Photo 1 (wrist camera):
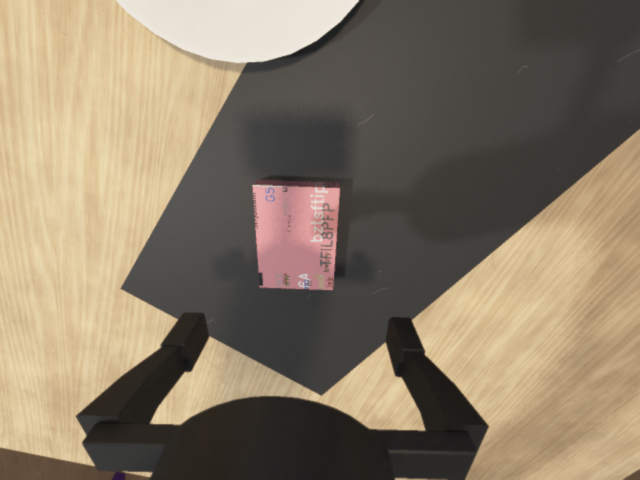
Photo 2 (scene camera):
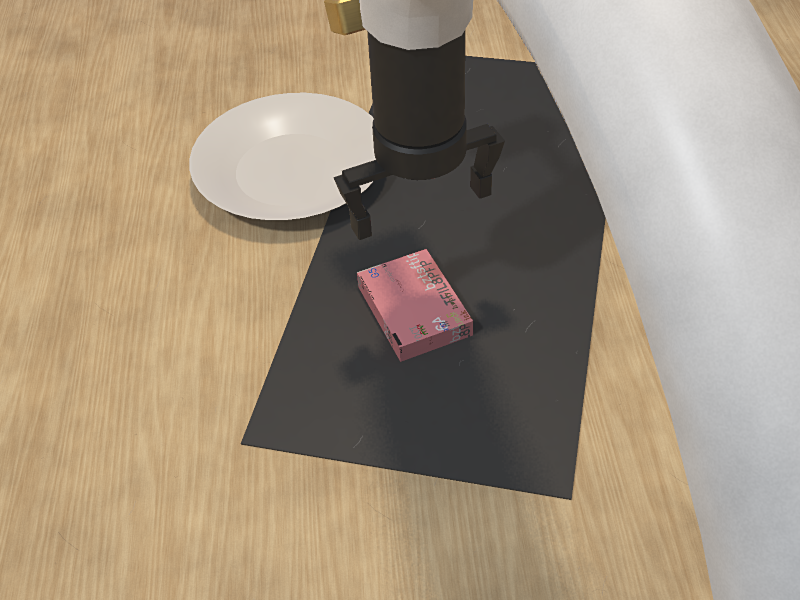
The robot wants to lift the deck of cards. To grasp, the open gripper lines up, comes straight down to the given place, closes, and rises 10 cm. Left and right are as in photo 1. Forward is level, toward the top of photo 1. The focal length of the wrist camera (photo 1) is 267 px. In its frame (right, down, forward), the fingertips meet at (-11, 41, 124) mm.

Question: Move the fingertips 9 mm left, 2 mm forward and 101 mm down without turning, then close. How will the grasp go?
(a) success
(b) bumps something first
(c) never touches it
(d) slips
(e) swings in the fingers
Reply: a

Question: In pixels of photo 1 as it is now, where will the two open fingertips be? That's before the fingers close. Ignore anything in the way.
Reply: (245, 234) and (348, 236)

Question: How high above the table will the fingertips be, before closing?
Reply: 4 mm

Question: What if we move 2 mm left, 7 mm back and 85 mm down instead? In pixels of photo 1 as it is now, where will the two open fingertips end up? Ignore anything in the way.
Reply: (250, 254) and (359, 256)

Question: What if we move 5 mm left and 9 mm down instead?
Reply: (203, 312) and (371, 316)

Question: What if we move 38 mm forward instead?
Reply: (191, 253) and (396, 257)

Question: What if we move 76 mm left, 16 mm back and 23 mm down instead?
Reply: (95, 318) and (241, 321)

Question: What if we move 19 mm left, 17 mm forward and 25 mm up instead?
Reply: (115, 337) and (351, 342)

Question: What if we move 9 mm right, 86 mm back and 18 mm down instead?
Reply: (255, 407) and (381, 410)

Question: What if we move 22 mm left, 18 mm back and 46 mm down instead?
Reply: (205, 296) and (333, 299)
